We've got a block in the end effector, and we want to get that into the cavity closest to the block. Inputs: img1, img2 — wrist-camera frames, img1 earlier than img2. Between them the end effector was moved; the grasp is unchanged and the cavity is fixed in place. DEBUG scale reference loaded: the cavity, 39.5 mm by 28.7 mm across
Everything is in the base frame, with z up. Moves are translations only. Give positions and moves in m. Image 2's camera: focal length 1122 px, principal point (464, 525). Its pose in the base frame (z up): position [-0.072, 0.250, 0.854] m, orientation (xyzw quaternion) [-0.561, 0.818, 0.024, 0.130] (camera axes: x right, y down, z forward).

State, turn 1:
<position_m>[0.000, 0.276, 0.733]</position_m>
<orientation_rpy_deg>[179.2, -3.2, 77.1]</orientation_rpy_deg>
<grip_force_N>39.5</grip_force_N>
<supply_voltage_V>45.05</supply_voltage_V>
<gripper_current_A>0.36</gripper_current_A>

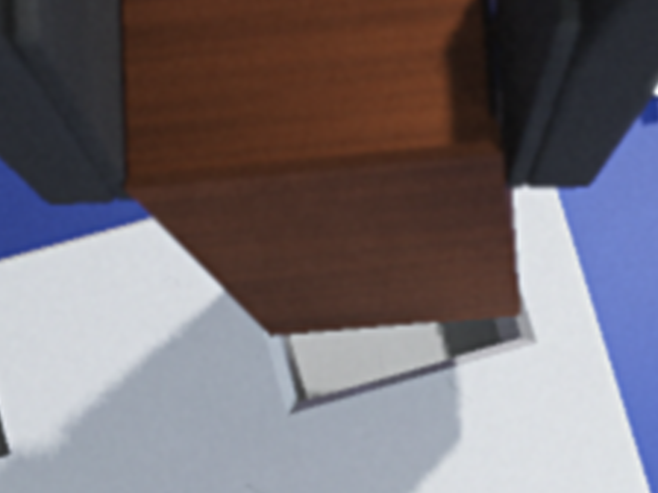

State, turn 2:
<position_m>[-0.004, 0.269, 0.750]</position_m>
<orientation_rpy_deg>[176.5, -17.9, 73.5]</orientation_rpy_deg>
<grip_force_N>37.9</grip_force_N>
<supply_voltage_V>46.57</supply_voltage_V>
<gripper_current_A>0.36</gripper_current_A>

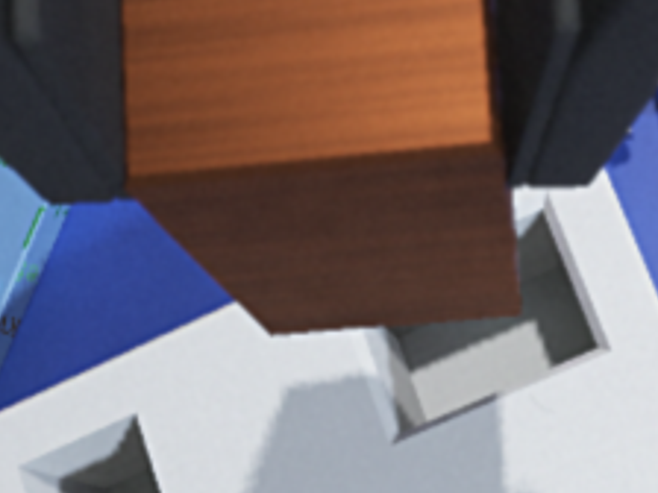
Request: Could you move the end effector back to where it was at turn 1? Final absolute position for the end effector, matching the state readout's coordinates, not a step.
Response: [0.000, 0.276, 0.733]

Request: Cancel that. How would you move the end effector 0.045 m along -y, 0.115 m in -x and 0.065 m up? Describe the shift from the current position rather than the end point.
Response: [-0.115, -0.045, 0.065]

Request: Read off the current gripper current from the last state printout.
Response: 0.36 A
